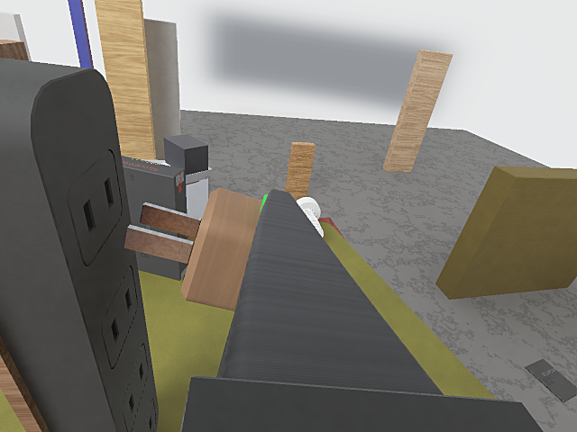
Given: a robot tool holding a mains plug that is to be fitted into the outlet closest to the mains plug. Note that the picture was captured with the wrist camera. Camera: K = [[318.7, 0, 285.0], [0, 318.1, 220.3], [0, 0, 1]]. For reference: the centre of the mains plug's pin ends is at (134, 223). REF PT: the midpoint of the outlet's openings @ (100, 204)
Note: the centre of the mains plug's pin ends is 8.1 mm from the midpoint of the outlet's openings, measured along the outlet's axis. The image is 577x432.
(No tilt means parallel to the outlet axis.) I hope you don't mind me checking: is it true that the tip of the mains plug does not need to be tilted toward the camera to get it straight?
Yes
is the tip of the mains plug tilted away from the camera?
no
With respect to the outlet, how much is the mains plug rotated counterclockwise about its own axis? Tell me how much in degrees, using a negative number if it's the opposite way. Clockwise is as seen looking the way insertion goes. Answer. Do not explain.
-2.7
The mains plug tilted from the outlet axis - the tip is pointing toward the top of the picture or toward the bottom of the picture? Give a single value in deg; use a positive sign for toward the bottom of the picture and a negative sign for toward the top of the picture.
-13.1
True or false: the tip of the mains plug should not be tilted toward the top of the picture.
True
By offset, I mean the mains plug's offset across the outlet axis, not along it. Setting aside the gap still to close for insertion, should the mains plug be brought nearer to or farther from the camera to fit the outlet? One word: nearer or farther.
nearer
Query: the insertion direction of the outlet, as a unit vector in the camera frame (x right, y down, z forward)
[-0.99, -0.06, -0.15]
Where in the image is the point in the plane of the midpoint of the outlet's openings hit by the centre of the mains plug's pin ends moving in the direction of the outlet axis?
(101, 221)
